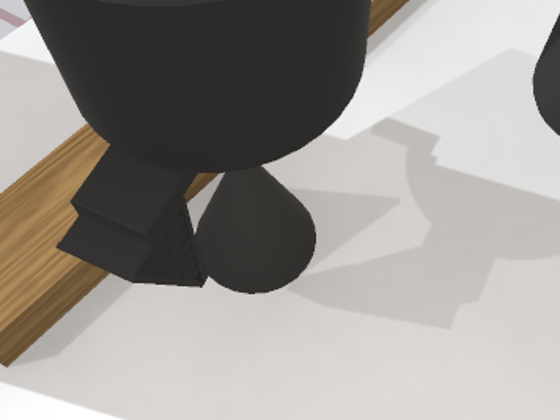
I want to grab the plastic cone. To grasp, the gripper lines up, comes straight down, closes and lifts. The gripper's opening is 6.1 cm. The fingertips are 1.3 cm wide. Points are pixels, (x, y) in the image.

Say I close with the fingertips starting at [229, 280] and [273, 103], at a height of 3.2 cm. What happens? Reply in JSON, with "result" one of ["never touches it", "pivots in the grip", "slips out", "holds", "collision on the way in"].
{"result": "holds"}
